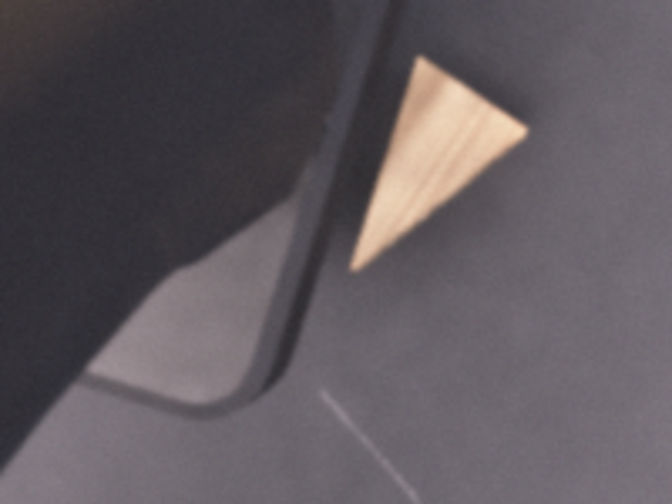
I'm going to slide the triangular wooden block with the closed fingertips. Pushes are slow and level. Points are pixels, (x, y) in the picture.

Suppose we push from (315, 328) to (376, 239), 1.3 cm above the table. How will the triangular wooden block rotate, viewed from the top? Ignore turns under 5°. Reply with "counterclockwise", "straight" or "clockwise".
straight
